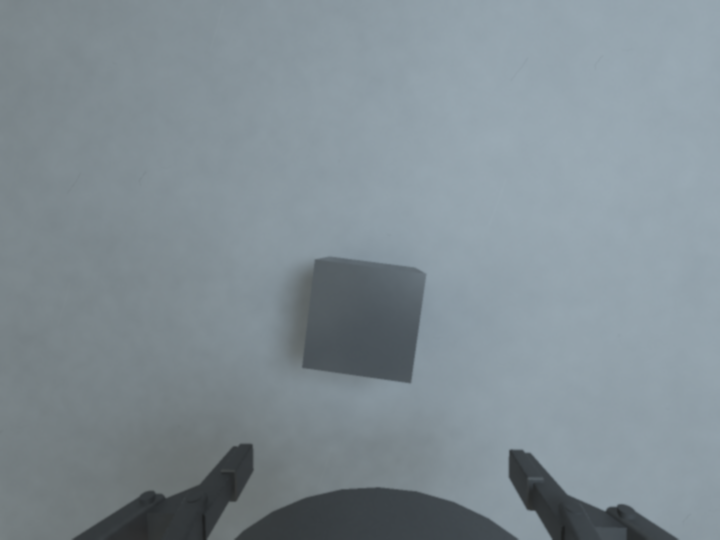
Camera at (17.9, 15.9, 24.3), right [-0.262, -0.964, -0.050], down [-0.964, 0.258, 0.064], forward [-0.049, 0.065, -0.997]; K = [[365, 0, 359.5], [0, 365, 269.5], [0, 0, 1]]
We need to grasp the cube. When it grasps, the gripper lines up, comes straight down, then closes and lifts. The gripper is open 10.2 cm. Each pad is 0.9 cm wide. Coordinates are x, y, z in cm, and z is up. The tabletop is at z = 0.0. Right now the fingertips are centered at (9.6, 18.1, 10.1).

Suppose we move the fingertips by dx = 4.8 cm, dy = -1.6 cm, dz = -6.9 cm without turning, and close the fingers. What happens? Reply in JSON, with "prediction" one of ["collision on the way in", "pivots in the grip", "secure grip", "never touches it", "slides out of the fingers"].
{"prediction": "secure grip"}
